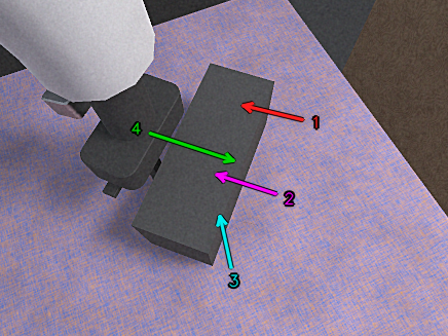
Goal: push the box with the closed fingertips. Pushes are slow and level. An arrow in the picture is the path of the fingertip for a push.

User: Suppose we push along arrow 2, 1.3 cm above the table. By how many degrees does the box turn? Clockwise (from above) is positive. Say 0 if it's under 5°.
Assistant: 0
